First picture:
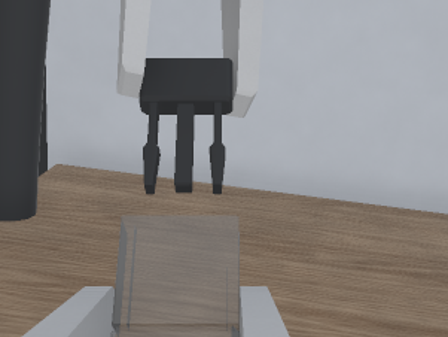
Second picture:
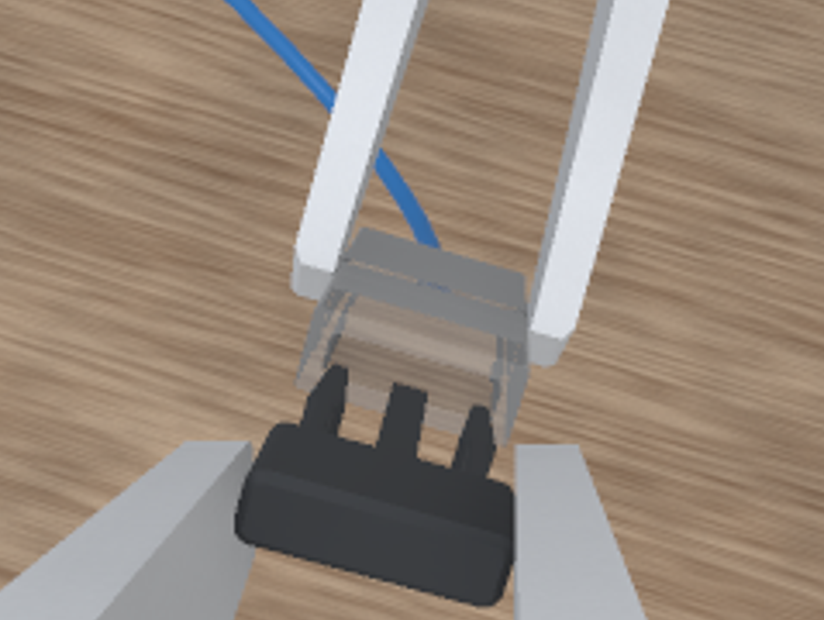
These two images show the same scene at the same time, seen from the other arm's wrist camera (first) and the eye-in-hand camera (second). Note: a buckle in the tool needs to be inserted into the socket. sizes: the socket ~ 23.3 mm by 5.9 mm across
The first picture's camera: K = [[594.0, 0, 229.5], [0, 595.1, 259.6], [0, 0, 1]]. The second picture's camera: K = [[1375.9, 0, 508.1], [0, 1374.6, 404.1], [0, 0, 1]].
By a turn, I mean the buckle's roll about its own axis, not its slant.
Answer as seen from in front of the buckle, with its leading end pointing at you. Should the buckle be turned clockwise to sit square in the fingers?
yes

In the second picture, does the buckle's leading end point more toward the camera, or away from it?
away
